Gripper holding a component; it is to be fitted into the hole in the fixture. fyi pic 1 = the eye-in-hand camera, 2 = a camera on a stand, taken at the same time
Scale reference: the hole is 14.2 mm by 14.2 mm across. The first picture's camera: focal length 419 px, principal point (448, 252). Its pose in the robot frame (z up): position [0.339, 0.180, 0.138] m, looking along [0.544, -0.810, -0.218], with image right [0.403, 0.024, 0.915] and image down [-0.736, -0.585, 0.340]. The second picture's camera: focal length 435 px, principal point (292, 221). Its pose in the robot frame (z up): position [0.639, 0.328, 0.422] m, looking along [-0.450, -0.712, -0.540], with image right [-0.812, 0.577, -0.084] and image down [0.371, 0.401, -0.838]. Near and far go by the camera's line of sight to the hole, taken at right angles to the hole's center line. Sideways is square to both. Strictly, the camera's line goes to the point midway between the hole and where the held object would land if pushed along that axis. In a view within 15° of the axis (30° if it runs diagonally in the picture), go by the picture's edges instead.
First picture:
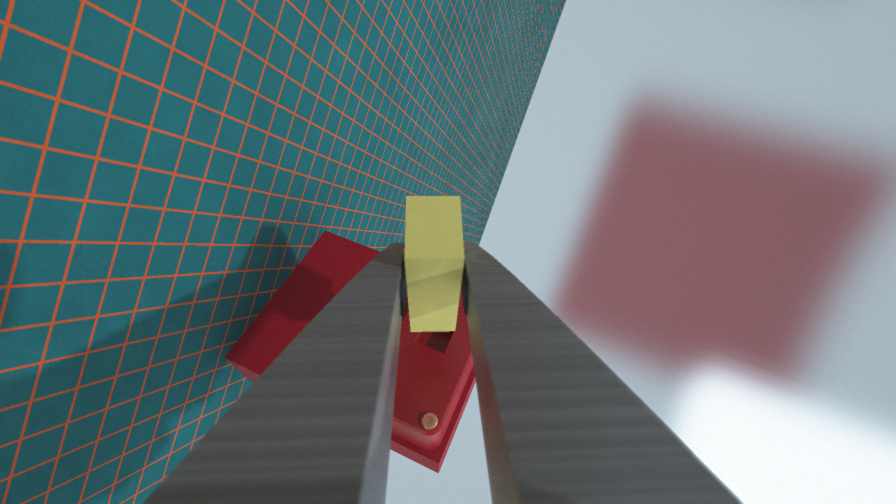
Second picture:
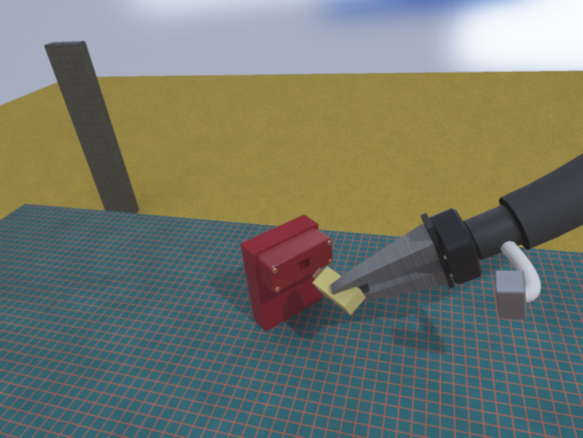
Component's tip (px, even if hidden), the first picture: (432, 313)
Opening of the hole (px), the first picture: (435, 333)
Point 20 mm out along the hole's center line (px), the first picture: (435, 314)
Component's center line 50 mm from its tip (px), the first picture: (433, 247)
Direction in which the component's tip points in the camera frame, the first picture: [-0.04, 0.57, 0.82]
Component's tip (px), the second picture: (317, 274)
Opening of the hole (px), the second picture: (304, 265)
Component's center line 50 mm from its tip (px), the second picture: (347, 296)
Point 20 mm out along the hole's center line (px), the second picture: (315, 273)
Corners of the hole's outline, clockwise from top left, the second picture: (299, 262), (309, 257), (309, 267), (300, 272)
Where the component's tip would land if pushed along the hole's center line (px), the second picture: (305, 265)
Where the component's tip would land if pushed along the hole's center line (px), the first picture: (432, 335)
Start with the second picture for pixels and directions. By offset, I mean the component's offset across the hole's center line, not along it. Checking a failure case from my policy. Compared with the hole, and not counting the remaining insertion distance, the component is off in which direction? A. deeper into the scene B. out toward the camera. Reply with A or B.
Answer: A
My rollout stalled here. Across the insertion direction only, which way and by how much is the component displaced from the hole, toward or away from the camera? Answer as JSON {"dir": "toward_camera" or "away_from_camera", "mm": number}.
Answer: {"dir": "away_from_camera", "mm": 2}
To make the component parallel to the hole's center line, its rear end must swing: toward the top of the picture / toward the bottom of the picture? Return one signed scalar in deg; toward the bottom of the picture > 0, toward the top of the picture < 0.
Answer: 1
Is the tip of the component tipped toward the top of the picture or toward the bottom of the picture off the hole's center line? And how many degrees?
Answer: Down, 1°
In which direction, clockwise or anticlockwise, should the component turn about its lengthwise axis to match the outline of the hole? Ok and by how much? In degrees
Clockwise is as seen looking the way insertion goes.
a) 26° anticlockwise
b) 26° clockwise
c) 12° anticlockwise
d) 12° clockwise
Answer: b
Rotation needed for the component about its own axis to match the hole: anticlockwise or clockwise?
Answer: Clockwise
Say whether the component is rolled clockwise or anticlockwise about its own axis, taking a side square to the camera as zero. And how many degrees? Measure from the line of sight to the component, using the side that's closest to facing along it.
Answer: Hard to tell from this view: somewhere between 24° clockwise and 10° anticlockwise. I'd look again from closer, or from another side.
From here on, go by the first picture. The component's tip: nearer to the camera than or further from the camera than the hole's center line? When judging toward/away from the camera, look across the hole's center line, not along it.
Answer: Nearer
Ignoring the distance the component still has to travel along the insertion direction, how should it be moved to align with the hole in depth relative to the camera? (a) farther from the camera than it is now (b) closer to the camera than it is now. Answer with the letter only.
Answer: a
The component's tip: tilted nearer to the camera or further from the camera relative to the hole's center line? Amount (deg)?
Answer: Further, 1°
